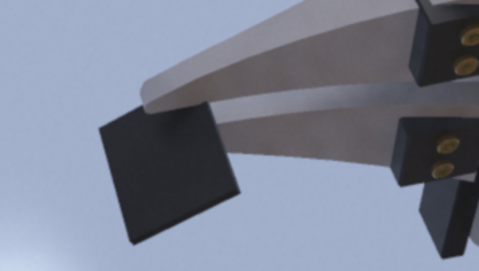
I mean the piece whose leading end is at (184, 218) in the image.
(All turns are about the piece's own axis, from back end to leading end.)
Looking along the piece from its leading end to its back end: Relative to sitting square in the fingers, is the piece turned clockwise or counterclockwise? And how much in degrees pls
Counterclockwise, 25°
